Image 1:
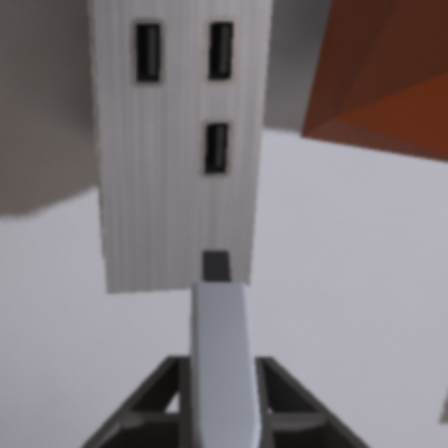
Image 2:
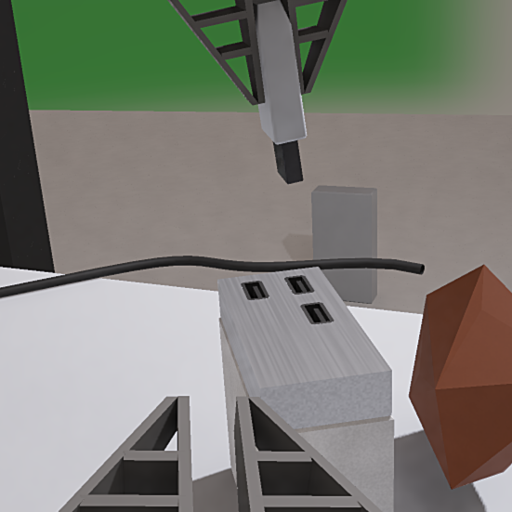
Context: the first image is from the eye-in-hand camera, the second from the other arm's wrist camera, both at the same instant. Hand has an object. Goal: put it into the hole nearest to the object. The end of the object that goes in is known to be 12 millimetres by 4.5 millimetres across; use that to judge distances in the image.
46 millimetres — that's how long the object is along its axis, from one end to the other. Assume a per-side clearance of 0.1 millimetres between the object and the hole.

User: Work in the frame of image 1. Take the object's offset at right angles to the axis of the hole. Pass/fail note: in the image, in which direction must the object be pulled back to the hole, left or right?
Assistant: Right
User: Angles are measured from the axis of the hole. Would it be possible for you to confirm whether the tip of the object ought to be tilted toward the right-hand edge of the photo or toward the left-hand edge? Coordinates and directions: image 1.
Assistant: It ought to be tilted toward the left-hand edge.
